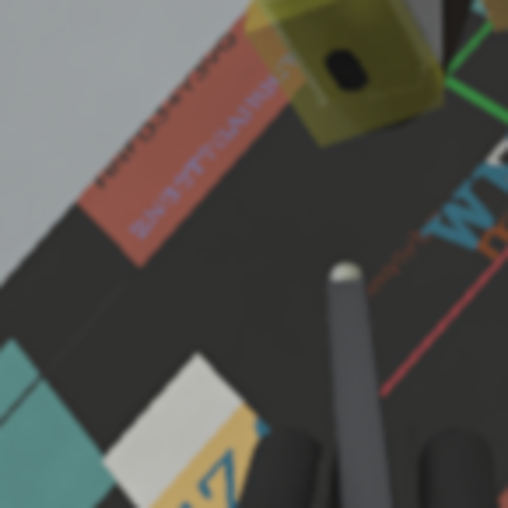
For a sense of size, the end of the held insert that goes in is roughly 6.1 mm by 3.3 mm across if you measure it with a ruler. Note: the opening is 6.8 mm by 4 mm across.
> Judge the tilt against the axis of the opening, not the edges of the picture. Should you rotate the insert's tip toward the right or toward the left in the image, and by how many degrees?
Toward the right, 6°

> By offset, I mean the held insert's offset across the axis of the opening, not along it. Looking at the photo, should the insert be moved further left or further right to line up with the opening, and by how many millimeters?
Further left, 1.1 mm

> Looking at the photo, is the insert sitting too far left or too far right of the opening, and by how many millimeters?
Too far right, 1.1 mm

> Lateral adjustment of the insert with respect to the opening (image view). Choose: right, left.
Left

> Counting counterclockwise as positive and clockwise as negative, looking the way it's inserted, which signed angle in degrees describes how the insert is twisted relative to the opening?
-22°

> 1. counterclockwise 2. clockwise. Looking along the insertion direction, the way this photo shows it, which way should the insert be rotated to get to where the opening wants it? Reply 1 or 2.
1

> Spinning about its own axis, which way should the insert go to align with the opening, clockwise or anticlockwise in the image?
It should go anticlockwise.

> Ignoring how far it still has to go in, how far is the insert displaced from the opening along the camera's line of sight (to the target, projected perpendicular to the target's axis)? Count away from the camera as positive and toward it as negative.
+9.1 mm

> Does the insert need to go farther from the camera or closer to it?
Closer to the camera, by 9.1 mm.
